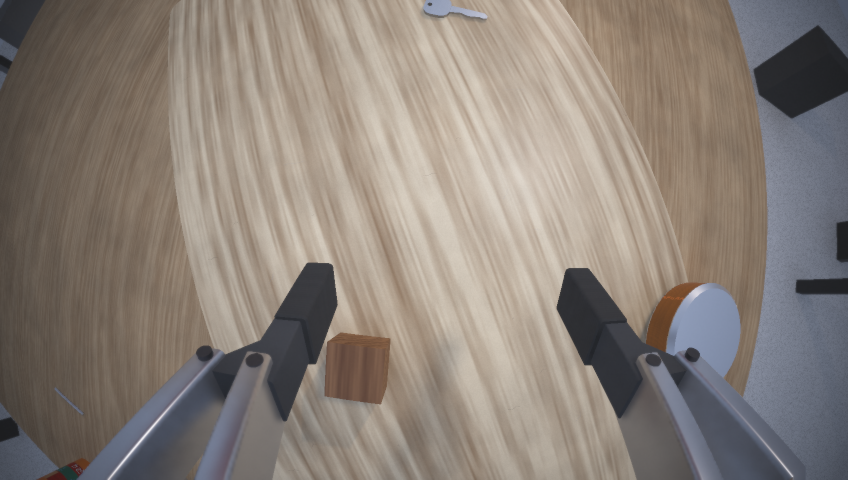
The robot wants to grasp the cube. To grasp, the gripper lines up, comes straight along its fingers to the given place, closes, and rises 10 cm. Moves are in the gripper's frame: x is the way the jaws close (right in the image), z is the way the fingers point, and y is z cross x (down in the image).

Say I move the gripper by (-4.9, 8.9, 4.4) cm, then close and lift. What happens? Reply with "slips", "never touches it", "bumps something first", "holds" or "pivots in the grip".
holds

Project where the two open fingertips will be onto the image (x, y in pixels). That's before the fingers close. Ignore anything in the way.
(293, 362) and (426, 371)

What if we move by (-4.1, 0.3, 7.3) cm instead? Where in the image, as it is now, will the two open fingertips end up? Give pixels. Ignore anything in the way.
(297, 220) and (444, 222)

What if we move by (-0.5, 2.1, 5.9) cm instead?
(355, 260) and (509, 263)

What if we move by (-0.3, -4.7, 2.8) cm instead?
(337, 144) and (548, 151)

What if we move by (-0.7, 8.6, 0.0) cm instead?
(344, 422) and (506, 425)

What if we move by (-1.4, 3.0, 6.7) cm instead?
(343, 268) and (489, 272)

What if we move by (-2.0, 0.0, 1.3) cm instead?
(295, 266) and (502, 271)

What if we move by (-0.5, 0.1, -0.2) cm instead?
(323, 290) and (549, 294)

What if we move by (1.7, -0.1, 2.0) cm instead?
(387, 259) and (581, 262)
